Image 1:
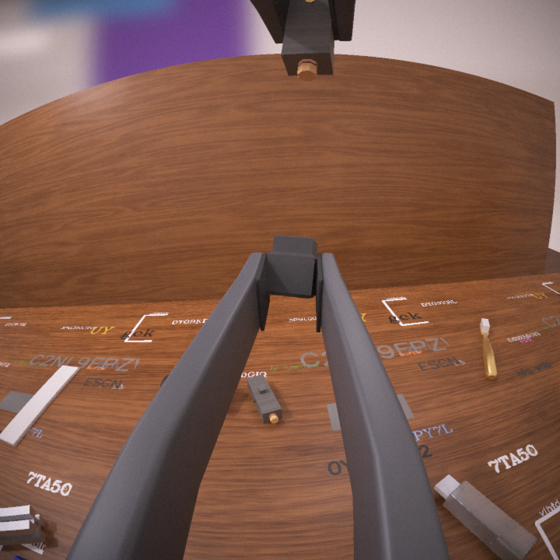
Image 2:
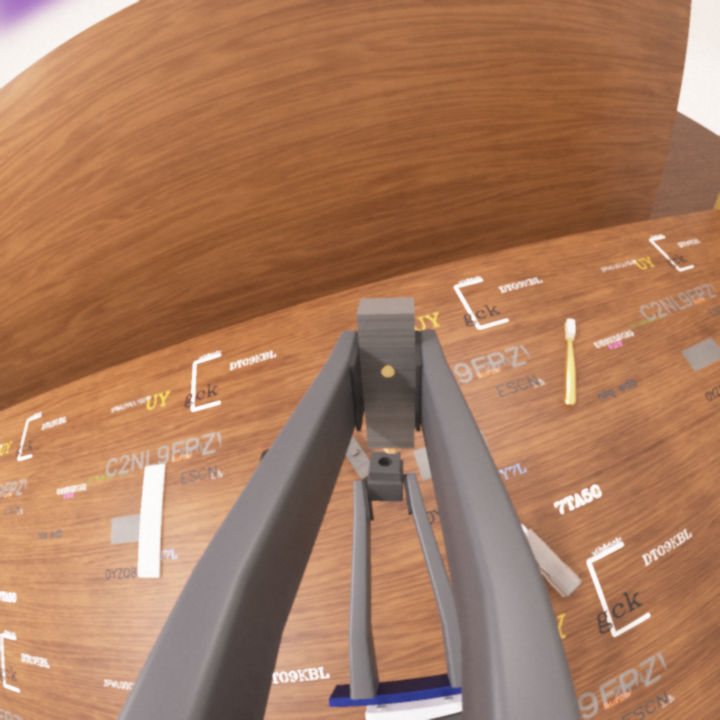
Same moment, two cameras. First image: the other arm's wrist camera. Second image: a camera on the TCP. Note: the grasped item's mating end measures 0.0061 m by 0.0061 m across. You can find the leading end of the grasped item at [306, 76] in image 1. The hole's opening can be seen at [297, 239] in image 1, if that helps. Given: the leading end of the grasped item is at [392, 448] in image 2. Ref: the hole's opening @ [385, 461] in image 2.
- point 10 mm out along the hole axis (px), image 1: [299, 216]
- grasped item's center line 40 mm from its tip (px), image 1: [313, 7]
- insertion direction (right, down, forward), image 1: [-0.10, 0.99, -0.01]
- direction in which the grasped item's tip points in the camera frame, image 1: [-0.10, 0.99, -0.01]
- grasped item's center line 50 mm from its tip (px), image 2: [387, 325]
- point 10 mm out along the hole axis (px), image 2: [384, 447]
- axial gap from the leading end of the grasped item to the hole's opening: 50.2 mm
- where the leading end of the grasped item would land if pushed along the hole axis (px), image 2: [394, 526]
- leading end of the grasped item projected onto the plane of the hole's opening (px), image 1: [293, 216]
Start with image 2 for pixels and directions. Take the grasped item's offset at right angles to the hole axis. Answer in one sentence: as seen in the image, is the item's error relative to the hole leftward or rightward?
Its error is rightward.
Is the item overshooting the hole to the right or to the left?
right
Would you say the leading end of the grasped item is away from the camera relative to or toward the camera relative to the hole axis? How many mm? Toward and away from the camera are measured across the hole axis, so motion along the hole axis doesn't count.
toward, 42.6 mm
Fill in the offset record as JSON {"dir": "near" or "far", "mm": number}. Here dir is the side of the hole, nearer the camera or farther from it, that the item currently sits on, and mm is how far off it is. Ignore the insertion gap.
{"dir": "near", "mm": 42.6}
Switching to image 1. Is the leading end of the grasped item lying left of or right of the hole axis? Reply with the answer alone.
left
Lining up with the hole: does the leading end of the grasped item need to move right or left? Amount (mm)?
right, 2.0 mm
